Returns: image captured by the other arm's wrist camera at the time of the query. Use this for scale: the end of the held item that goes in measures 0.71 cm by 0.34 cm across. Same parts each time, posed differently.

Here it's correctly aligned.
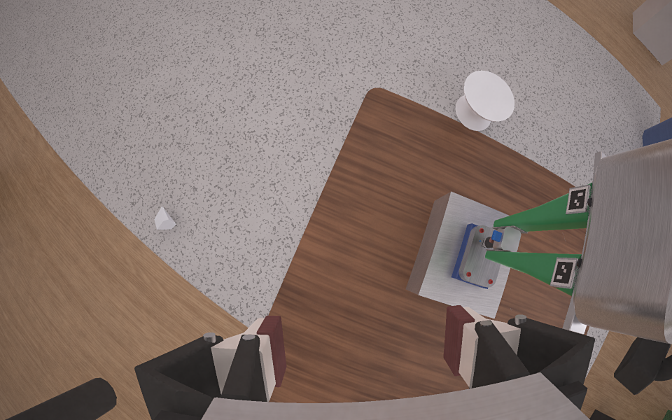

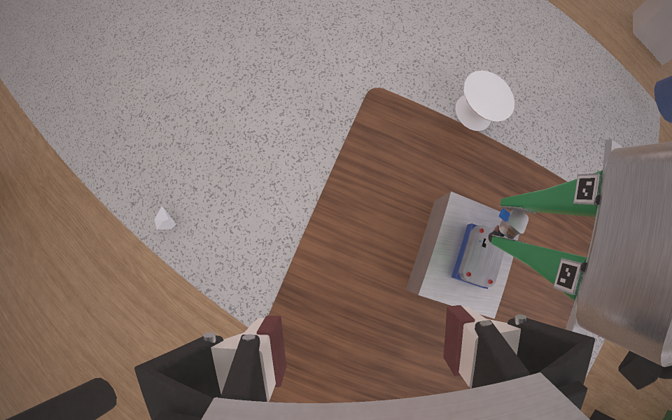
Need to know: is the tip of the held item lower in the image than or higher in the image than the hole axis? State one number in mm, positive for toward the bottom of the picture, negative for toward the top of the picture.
-2
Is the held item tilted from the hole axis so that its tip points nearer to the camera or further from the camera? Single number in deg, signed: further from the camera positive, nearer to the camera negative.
-8
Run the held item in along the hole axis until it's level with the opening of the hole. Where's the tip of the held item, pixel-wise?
[481, 241]
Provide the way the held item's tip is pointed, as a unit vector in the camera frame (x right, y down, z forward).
[-0.13, 0.41, 0.90]

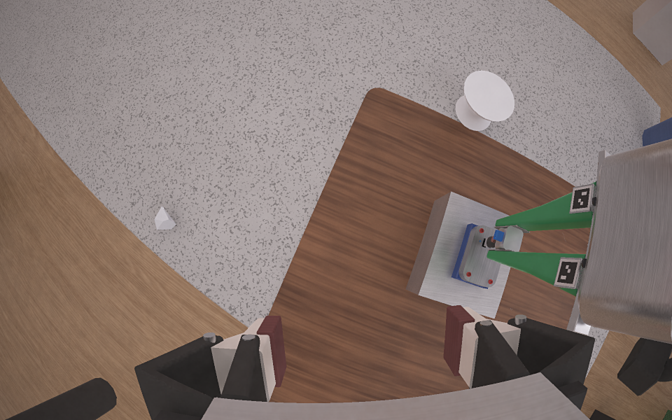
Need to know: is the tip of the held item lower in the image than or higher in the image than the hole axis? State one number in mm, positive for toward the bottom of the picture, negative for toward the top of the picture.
0
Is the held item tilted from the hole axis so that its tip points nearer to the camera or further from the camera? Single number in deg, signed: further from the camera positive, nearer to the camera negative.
0
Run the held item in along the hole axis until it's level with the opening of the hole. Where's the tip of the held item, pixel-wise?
[484, 242]
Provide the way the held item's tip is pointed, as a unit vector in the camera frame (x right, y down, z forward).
[-0.01, 0.14, 0.99]

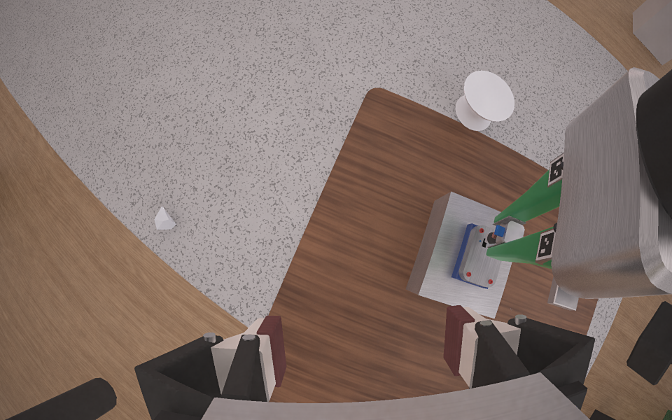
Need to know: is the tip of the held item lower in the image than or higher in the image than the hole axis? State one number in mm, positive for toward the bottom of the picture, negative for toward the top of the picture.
-3
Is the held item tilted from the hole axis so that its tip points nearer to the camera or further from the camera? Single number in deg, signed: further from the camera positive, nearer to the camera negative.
0
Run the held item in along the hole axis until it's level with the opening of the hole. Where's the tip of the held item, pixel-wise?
[483, 239]
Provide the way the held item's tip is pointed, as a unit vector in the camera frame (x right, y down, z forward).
[-0.01, 0.14, 0.99]

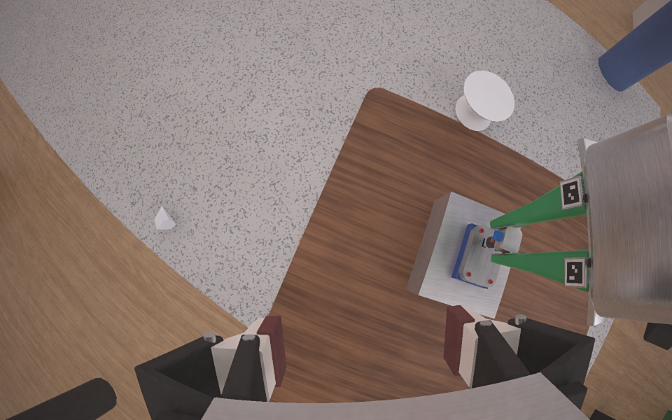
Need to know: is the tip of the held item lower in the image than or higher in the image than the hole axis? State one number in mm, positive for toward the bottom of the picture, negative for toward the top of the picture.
0
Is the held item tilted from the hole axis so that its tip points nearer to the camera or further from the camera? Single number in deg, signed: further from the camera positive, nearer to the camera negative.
0
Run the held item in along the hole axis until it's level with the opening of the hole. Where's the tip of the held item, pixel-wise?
[484, 242]
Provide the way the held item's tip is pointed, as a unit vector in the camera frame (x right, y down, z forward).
[-0.01, 0.14, 0.99]

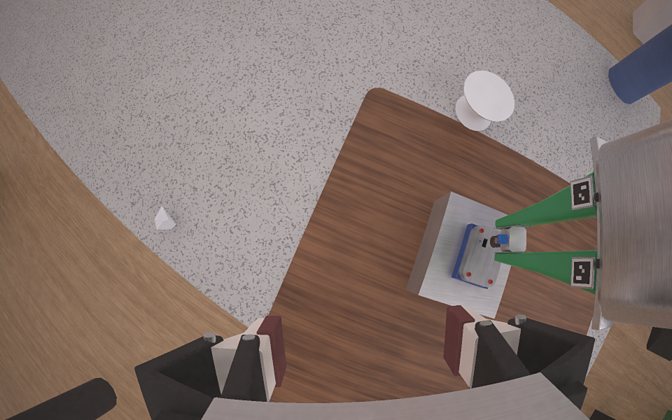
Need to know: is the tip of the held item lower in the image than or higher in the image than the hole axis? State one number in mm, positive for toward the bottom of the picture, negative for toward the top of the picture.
0
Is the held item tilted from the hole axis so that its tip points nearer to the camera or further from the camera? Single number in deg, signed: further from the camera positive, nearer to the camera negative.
0
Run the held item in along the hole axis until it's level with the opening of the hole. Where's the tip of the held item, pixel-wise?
[484, 242]
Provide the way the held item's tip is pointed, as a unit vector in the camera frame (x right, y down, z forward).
[-0.02, 0.14, 0.99]

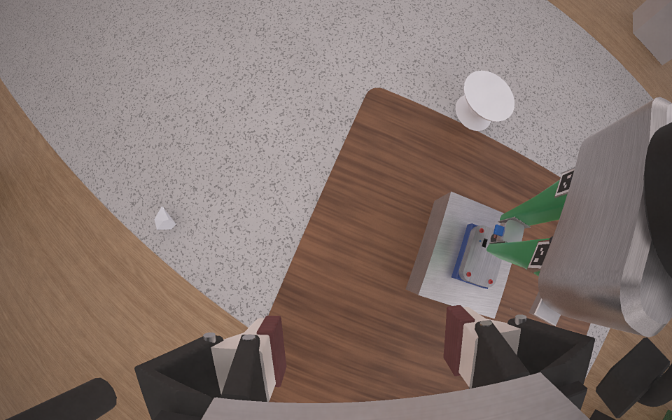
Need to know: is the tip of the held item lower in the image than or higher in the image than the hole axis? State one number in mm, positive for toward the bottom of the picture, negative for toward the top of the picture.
-2
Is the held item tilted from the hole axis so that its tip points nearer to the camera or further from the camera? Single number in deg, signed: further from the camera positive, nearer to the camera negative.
6
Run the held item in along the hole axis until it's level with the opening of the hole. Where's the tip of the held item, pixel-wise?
[487, 240]
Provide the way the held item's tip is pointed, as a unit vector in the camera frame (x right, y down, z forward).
[0.09, 0.20, 0.98]

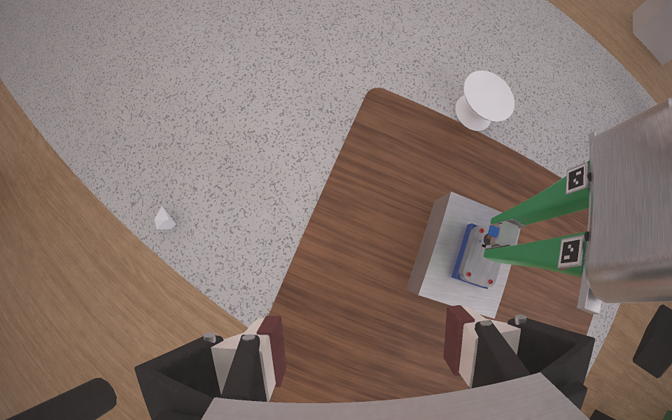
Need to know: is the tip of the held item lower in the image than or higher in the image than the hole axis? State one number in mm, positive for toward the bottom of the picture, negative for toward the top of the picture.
-2
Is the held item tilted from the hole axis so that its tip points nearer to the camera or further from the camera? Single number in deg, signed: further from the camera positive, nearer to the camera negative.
3
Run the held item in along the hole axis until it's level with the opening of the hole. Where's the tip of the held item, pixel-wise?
[480, 240]
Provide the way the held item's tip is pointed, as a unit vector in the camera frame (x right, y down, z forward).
[0.04, 0.17, 0.99]
